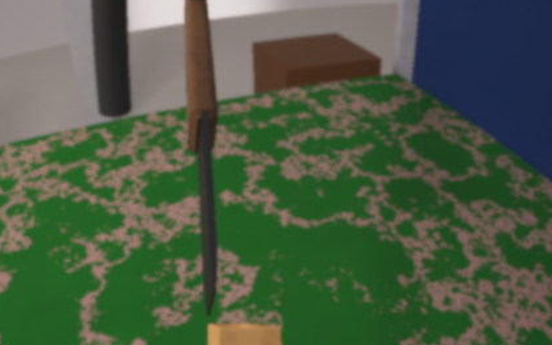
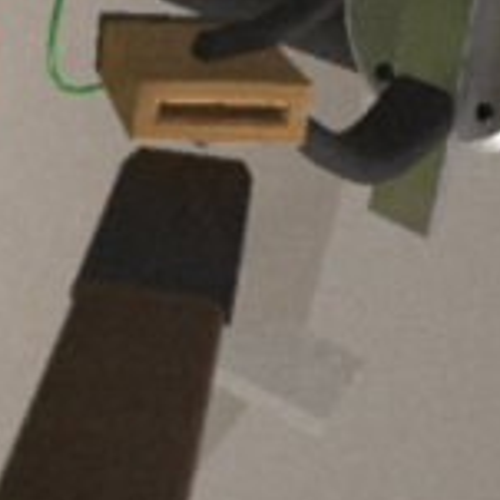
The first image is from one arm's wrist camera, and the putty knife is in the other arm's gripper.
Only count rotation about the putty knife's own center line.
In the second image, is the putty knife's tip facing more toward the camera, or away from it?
away
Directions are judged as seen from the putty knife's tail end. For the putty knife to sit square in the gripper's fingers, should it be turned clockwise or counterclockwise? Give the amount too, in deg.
1° clockwise
